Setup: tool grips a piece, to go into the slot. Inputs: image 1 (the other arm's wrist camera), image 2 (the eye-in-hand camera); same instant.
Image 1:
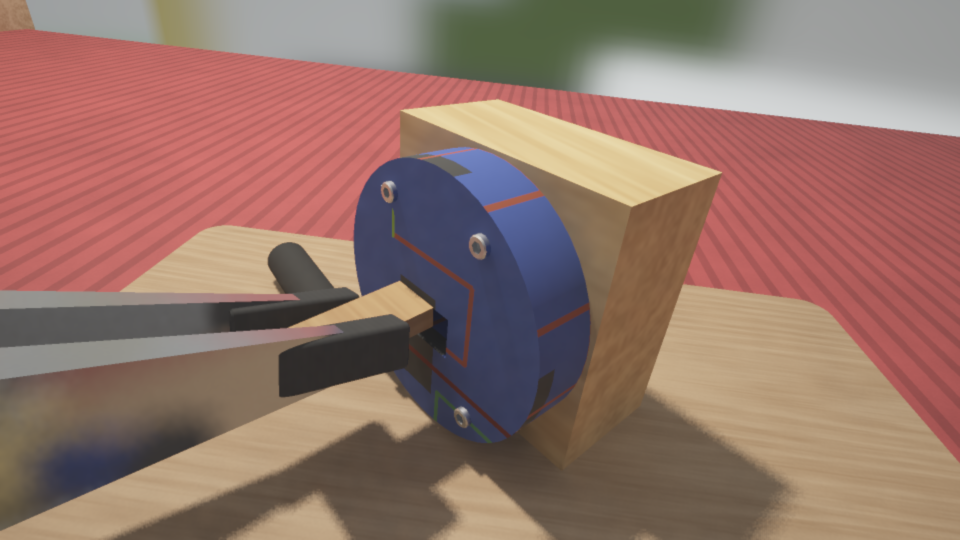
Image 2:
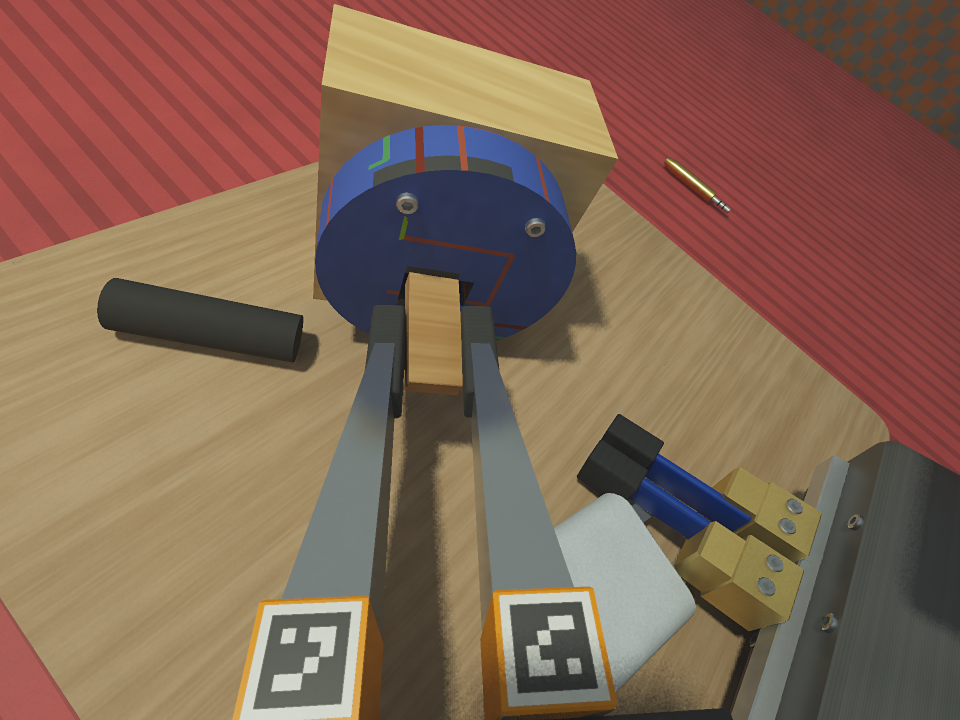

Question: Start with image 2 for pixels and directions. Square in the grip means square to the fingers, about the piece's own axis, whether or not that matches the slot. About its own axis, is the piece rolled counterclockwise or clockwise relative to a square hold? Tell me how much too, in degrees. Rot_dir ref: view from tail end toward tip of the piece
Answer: 14° clockwise

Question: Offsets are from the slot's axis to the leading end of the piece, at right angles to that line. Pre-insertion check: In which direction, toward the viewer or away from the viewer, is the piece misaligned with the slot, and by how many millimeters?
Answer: Toward the viewer, 5 mm

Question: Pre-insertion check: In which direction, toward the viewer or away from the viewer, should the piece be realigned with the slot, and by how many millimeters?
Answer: Away from the viewer, 5 mm

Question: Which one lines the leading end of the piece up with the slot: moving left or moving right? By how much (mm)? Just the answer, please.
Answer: 1 mm right

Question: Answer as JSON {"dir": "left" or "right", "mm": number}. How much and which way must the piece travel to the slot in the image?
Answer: {"dir": "right", "mm": 1}

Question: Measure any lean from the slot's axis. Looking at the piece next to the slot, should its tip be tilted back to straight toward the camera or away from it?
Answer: Its tip should be tilted back away from the camera.

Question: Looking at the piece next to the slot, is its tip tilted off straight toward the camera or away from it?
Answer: Its tip is tilted off toward the camera.
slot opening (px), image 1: [422, 319]
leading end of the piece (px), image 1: [416, 302]
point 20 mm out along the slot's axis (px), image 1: [359, 346]
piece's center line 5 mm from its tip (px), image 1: [401, 309]
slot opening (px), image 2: [435, 291]
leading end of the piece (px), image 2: [431, 281]
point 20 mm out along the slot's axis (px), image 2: [437, 342]
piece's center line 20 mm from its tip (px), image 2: [433, 336]
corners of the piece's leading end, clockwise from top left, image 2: [409, 271], [458, 279], [452, 291], [405, 284]
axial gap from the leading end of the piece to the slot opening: 0 mm
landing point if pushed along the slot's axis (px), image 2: [431, 280]
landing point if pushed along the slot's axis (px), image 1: [417, 302]

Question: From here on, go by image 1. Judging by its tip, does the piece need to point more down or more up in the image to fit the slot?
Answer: down

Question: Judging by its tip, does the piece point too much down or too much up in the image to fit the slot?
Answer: up
